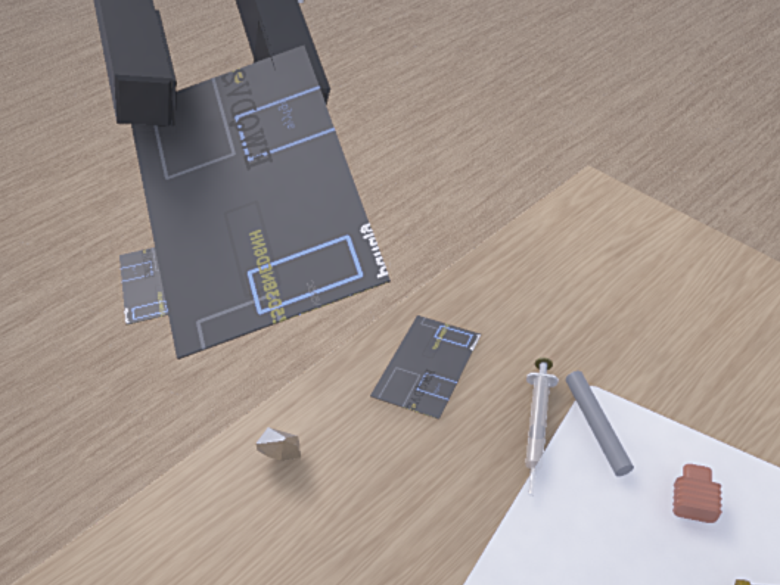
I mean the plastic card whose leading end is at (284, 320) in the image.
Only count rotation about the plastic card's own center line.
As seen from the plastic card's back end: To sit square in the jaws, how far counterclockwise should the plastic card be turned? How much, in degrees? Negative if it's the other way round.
+28

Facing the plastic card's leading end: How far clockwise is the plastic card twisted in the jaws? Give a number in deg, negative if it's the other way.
-28

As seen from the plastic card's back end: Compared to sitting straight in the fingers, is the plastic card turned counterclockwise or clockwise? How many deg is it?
Clockwise, 28 degrees
